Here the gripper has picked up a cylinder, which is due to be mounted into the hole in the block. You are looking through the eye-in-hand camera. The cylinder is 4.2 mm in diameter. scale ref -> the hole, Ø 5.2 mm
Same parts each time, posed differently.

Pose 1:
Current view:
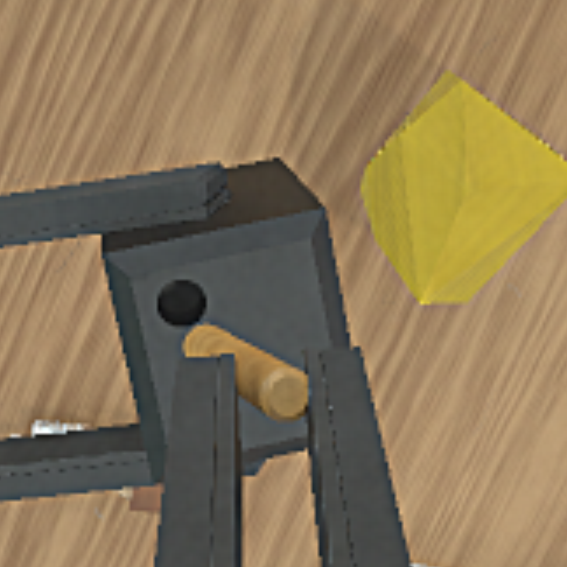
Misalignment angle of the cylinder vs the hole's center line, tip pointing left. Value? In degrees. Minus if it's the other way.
+7

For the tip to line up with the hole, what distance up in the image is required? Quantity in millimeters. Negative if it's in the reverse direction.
+0.6

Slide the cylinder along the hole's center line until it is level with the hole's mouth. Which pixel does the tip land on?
(194, 309)

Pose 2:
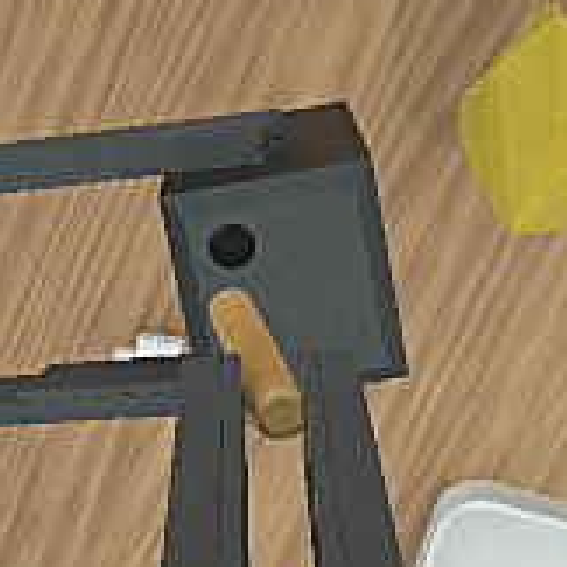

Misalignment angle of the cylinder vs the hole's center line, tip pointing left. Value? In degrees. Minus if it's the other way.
+7

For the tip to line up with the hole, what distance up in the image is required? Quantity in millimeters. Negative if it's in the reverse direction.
-0.3

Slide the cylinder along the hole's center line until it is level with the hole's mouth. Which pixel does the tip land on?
(232, 243)

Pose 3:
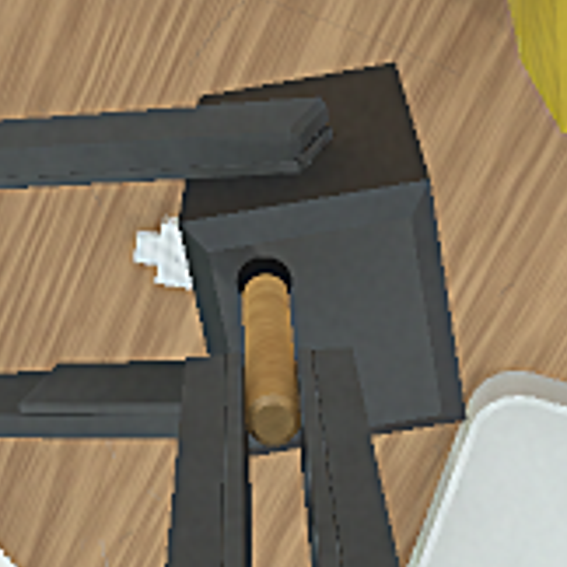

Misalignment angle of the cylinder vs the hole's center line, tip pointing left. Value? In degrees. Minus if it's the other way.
+1

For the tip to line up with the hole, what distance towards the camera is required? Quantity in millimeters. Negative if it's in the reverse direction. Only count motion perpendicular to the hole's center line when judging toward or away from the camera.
+1.1

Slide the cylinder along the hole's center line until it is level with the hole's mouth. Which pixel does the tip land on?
(265, 292)

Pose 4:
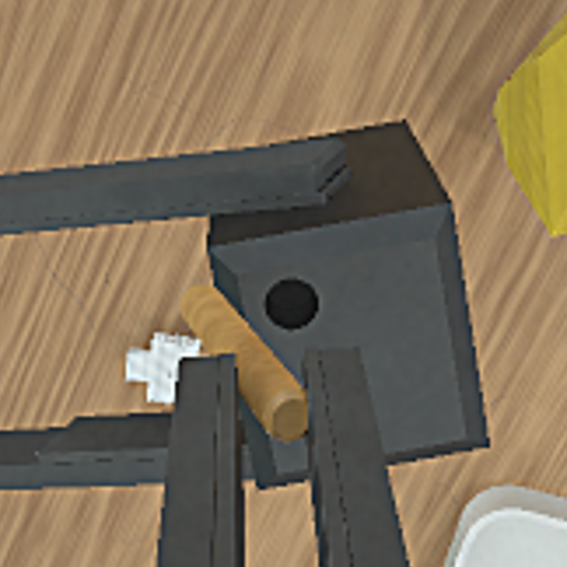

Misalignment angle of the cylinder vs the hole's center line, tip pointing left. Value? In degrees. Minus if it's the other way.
+13

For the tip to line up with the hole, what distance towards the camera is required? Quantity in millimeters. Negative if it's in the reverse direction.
-1.0

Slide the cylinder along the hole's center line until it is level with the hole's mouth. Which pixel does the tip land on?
(201, 296)

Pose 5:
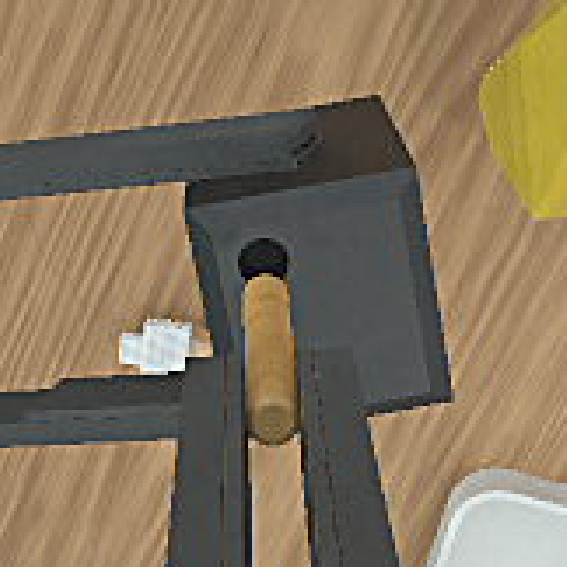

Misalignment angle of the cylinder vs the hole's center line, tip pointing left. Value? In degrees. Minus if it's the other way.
0

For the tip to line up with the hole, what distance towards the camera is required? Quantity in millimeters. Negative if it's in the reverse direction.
0.0

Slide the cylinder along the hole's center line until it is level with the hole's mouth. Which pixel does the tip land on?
(263, 262)

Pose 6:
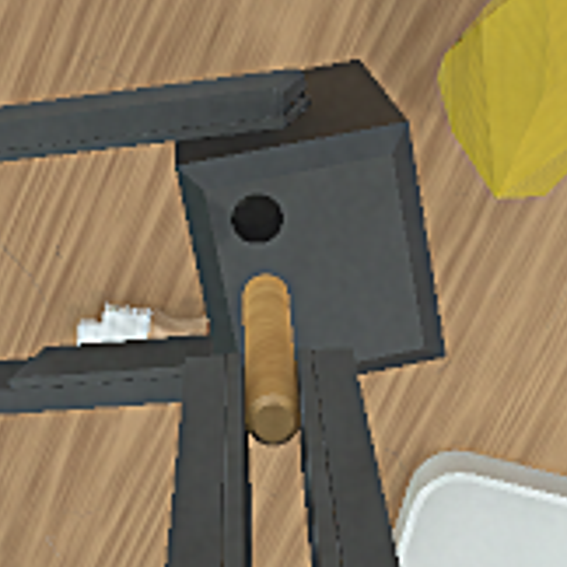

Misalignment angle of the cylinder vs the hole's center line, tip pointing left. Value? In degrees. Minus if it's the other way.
-2

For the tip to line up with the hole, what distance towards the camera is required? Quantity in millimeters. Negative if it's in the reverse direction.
+4.3

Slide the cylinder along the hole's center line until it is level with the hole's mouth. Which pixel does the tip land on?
(259, 260)

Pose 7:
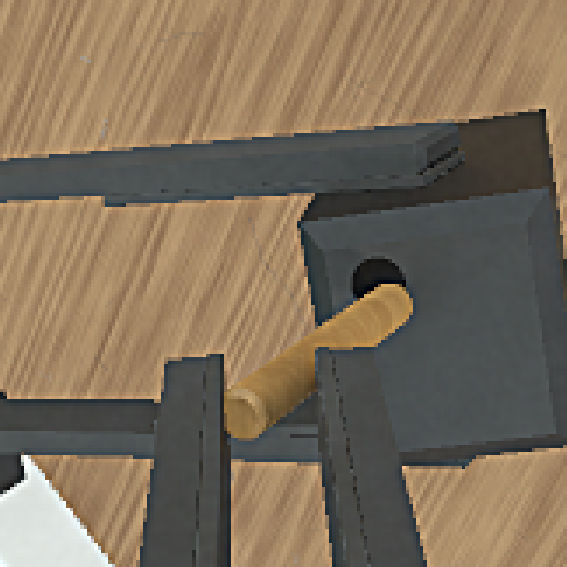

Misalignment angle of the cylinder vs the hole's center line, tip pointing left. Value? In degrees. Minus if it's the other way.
-15

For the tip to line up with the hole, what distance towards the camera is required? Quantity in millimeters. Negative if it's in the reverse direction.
+0.7

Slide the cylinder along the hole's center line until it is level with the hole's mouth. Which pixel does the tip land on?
(395, 296)

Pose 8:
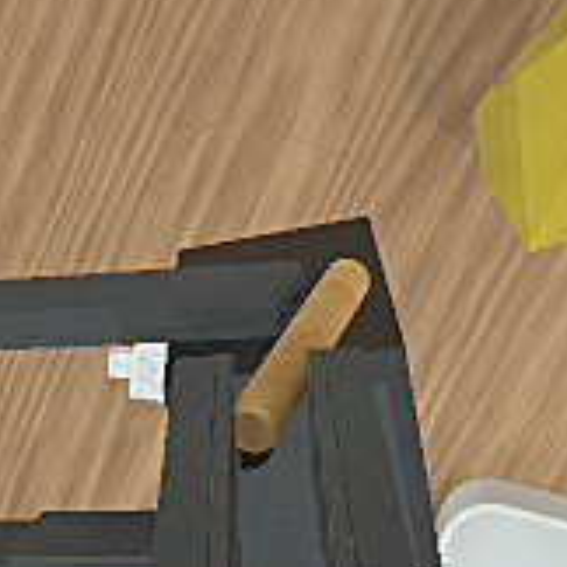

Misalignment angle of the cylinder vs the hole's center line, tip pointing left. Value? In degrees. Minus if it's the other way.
-18

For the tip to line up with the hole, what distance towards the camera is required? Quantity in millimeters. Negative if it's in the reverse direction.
-16.8

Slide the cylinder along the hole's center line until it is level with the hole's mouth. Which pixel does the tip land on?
(348, 274)
